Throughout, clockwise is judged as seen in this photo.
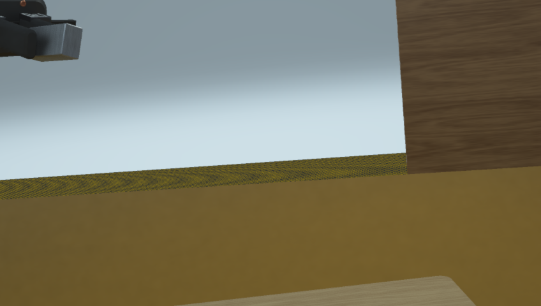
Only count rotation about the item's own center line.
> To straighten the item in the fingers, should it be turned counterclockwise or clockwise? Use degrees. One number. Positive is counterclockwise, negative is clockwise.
16
